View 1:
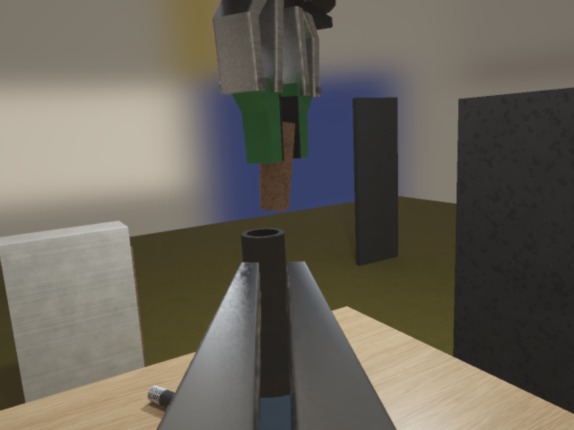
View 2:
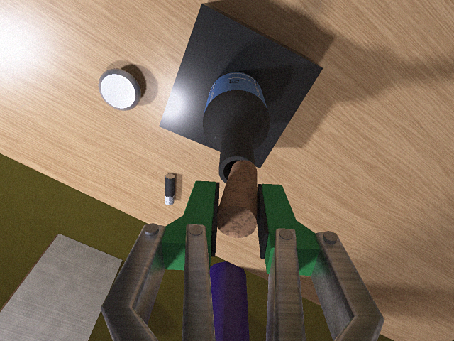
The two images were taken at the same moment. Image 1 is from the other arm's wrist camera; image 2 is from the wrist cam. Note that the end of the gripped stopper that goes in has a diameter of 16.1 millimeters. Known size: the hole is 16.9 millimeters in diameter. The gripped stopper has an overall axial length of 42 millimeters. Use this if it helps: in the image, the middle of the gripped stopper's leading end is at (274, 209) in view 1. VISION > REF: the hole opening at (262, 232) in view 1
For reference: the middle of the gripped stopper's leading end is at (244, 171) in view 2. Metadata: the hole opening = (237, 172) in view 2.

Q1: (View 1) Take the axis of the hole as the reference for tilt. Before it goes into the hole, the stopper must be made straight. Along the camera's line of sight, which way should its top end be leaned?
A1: Toward the camera
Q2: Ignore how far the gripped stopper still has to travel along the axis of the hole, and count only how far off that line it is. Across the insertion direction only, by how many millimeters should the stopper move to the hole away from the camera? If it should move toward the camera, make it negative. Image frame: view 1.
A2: +7.0 mm
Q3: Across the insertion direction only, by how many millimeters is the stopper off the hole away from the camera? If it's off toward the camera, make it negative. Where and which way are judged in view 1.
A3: -7.0 mm
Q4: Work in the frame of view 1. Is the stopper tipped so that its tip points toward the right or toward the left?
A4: Its tip points toward the left.
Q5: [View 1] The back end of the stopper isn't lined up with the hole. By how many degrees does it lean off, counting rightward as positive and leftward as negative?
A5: +5°
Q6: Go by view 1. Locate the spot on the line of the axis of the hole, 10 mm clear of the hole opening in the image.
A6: (261, 213)
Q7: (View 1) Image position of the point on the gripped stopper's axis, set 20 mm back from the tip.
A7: (275, 168)
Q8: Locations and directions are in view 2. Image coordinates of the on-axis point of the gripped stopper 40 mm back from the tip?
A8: (236, 219)
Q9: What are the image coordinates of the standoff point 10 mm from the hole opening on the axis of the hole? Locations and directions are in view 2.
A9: (237, 181)
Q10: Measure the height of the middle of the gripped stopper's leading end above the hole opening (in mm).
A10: 13.0 mm
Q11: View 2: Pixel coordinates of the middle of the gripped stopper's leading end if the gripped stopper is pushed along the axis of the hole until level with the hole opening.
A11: (243, 159)
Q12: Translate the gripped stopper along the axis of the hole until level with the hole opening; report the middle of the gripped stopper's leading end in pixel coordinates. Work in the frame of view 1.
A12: (275, 234)
